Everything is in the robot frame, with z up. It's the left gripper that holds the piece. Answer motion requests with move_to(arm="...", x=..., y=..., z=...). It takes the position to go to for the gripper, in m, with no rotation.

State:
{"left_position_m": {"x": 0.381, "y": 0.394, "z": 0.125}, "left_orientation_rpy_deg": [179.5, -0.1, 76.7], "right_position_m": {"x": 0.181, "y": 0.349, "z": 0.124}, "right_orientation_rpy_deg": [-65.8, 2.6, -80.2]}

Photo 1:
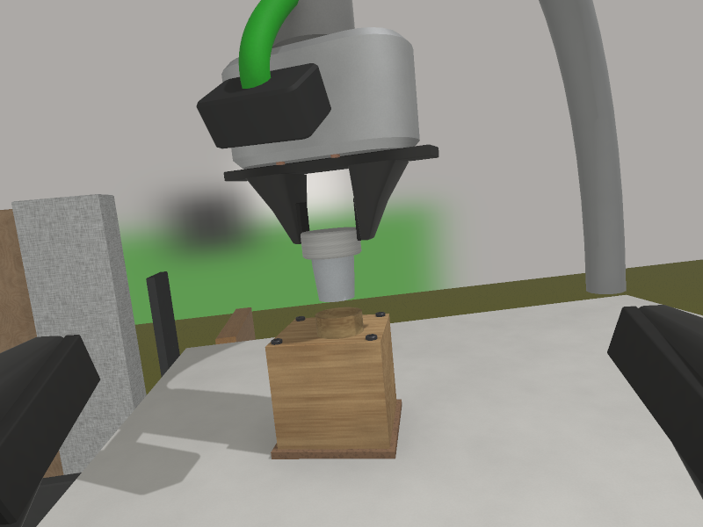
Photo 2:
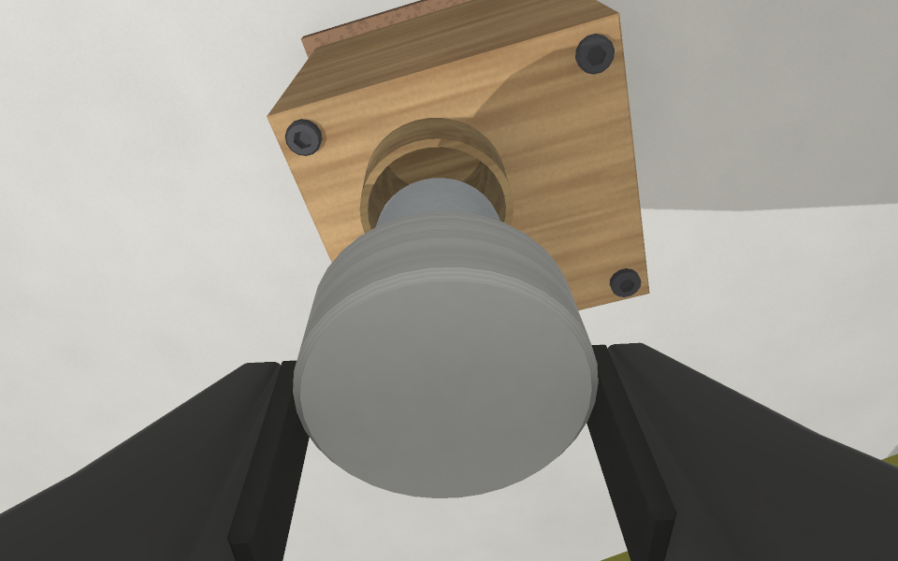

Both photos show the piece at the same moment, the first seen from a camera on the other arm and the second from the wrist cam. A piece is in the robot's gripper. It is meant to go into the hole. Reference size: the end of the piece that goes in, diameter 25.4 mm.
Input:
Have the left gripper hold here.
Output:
move_to(arm="left", x=0.381, y=0.394, z=0.125)

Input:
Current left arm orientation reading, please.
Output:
[179.5, -0.1, 76.7]
